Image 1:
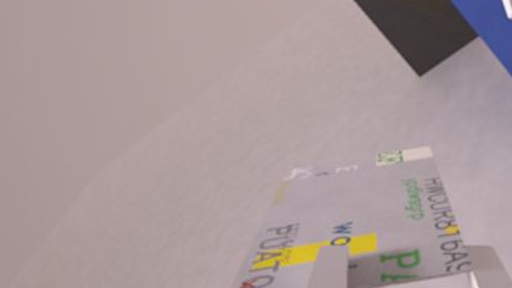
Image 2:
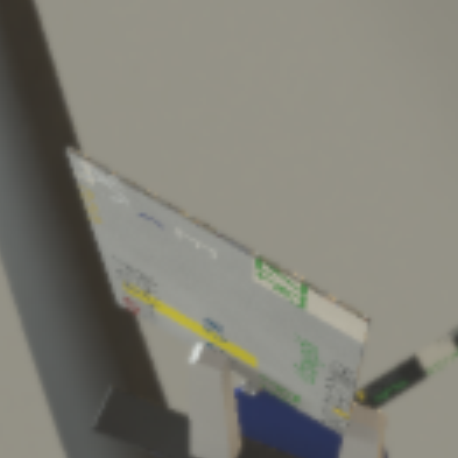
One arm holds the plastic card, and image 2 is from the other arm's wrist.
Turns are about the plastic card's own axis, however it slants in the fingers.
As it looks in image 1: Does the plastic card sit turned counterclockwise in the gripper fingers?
Yes
